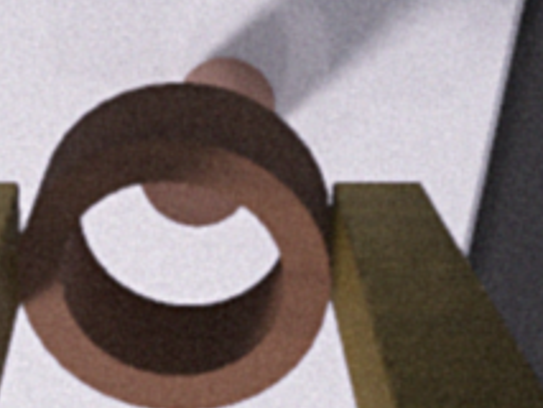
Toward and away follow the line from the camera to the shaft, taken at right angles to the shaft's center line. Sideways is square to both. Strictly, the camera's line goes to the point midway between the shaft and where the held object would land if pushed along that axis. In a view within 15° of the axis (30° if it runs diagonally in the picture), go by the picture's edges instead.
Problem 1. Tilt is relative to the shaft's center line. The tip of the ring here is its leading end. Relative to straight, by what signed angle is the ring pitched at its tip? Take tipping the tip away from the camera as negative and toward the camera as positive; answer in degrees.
+8°
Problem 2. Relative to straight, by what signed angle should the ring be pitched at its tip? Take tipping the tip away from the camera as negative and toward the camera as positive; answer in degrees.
-8°
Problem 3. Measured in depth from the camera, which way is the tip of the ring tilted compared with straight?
Toward the camera
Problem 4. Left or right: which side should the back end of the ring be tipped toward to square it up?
Left
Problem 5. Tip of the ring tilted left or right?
Left
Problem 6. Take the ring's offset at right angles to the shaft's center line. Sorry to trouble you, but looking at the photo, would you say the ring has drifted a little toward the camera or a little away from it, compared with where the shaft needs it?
away
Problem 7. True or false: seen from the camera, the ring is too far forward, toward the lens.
False
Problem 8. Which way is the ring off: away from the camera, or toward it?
away
